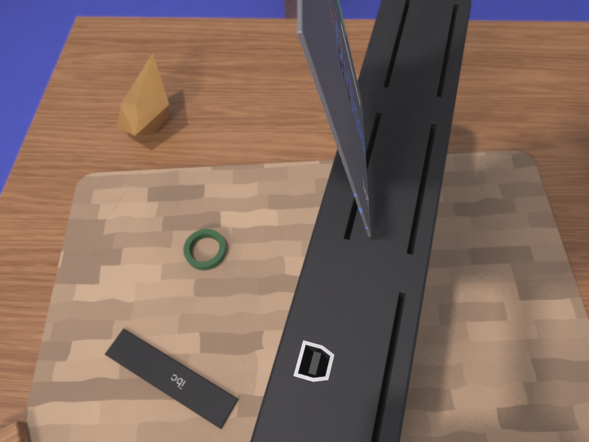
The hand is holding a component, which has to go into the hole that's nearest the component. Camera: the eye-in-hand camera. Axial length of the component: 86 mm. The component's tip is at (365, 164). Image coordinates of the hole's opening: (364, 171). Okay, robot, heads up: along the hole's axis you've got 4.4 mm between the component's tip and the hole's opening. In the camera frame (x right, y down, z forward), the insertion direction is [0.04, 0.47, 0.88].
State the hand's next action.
Swing the component's back end 12° right and 6° to the far side, pivoting on its bottom. Turn it 15° clockwise, as seen from its back end. Then slide it straight in.

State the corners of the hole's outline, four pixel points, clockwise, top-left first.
(376, 113), (381, 114), (349, 238), (344, 236)

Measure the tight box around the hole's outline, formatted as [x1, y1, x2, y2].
[344, 113, 381, 238]

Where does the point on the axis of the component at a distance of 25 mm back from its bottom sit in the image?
(353, 121)

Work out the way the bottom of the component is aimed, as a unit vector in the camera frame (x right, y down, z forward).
[0.27, 0.41, 0.87]

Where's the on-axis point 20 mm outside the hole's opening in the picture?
(369, 135)

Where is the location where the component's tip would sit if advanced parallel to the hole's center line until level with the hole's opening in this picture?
(363, 171)

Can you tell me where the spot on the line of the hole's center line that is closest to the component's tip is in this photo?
(365, 163)
